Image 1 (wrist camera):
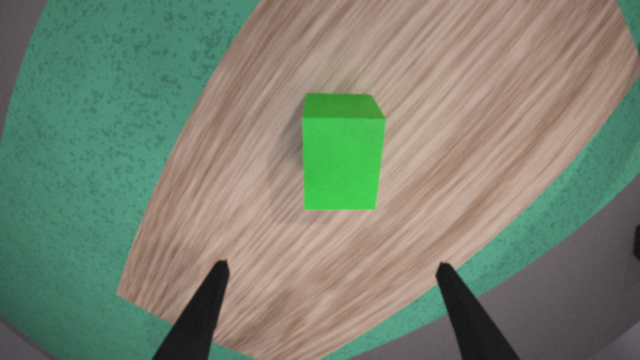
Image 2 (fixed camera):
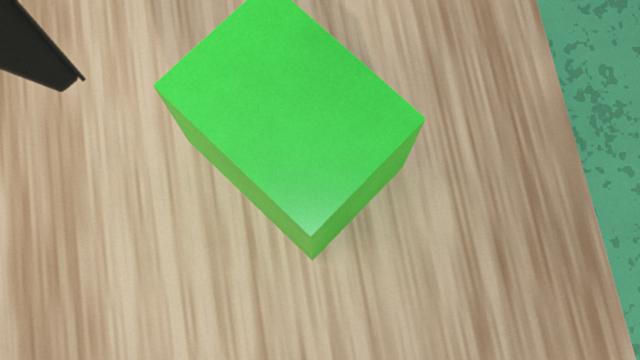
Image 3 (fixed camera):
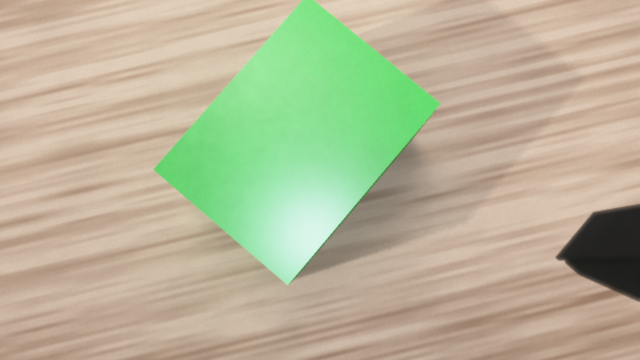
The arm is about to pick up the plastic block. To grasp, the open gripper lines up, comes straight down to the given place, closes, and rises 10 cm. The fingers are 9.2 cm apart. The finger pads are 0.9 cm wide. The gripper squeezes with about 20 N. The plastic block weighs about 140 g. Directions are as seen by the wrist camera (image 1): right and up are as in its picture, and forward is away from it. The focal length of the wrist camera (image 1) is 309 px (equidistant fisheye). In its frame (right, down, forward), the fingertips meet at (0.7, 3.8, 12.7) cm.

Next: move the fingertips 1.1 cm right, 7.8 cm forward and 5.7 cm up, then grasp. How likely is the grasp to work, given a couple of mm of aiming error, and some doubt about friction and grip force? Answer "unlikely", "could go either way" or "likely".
likely

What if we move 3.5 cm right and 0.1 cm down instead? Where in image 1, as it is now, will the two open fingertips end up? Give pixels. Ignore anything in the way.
(310, 270) and (501, 263)

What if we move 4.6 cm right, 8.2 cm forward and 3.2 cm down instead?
(329, 280) and (451, 276)
